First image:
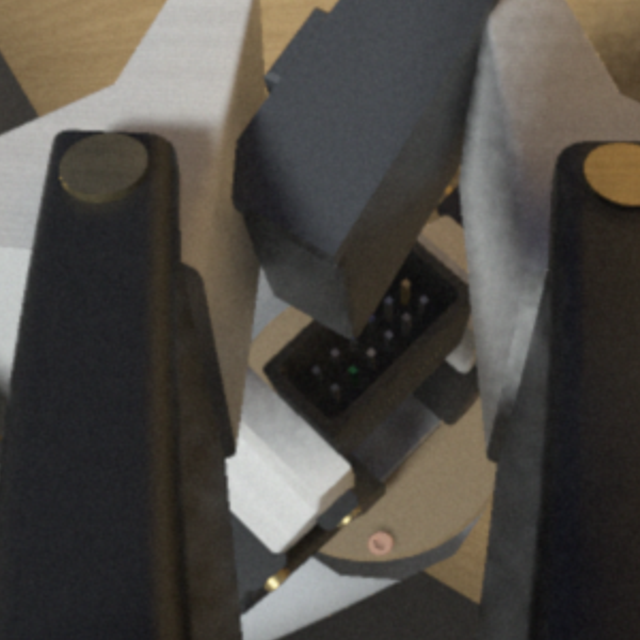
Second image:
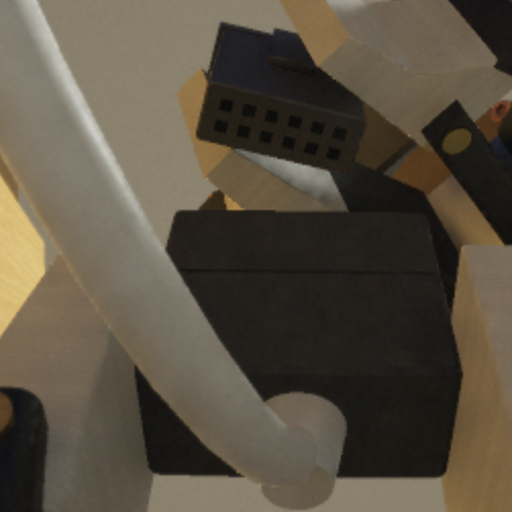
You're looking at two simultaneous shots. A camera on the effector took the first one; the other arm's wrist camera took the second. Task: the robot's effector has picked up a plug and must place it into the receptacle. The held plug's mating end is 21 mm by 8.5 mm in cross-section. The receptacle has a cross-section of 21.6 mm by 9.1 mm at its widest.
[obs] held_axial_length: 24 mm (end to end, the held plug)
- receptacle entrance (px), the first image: x=370, y=331
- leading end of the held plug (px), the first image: x=374, y=217
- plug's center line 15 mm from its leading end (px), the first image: x=369, y=141
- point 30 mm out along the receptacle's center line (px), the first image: x=363, y=247
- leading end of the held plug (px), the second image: x=280, y=129
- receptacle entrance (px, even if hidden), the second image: x=300, y=261
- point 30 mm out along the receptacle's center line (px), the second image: x=301, y=138
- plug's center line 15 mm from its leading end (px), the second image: x=283, y=87
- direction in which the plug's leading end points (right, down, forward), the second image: [0.00, 0.57, -0.82]
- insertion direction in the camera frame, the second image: [0.00, 0.56, -0.83]
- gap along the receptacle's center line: 29 mm
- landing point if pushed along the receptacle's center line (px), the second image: x=272, y=249
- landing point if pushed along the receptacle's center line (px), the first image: x=378, y=307
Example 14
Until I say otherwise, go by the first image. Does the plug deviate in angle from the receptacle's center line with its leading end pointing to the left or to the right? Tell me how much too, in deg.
right, 0.4°
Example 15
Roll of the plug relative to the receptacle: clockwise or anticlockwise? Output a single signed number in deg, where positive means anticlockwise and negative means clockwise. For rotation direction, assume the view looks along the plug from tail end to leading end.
+14.5
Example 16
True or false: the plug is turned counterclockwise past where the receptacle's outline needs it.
True
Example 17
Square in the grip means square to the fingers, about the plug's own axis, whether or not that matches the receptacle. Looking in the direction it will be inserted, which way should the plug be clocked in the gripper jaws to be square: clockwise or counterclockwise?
Counterclockwise
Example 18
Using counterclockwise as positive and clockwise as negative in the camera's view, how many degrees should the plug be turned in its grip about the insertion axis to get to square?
+29.4°
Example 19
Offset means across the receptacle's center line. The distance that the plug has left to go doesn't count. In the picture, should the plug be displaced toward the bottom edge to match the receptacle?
Yes
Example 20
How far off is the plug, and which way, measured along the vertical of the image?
3 mm toward the top
